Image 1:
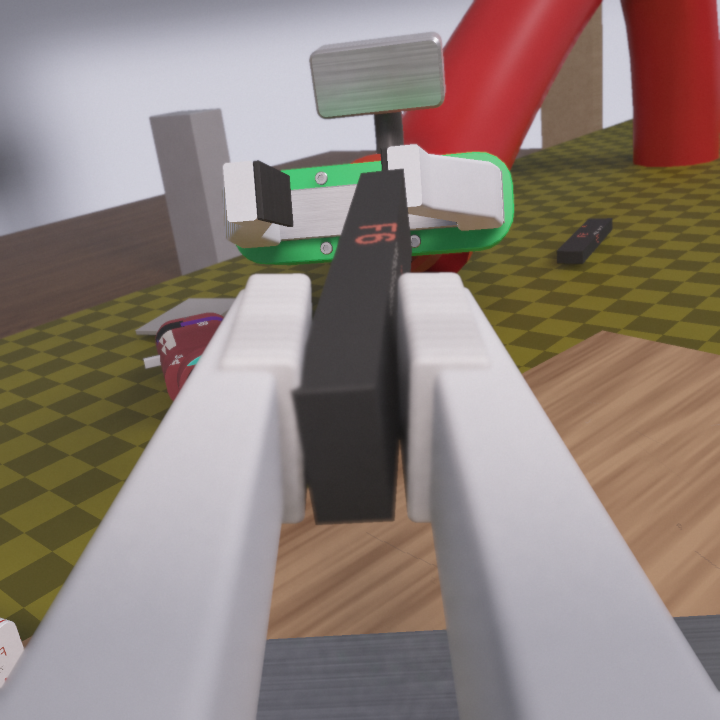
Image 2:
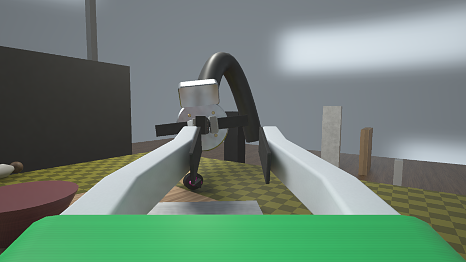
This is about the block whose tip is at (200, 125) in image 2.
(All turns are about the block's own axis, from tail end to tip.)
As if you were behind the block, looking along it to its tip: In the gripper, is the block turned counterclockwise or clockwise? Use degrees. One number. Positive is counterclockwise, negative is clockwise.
7
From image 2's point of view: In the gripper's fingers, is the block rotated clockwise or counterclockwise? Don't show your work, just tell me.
Clockwise
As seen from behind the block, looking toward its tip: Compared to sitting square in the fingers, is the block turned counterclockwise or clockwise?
Counterclockwise
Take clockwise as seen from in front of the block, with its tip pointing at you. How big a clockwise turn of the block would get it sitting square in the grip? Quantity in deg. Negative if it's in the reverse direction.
-7
